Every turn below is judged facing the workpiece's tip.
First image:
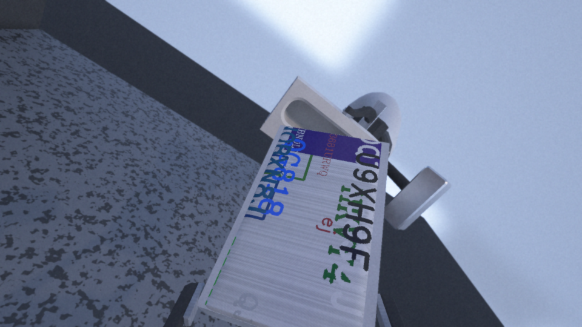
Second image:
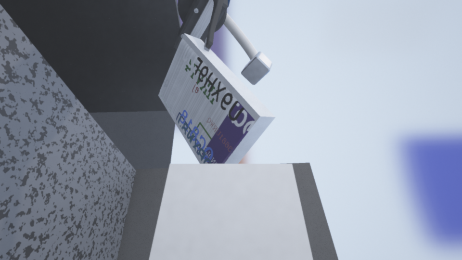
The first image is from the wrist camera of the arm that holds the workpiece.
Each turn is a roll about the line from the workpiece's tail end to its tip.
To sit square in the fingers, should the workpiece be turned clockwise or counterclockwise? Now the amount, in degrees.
3.6 deg counterclockwise

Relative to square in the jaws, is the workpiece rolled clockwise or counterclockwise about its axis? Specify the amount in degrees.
3.6 deg clockwise
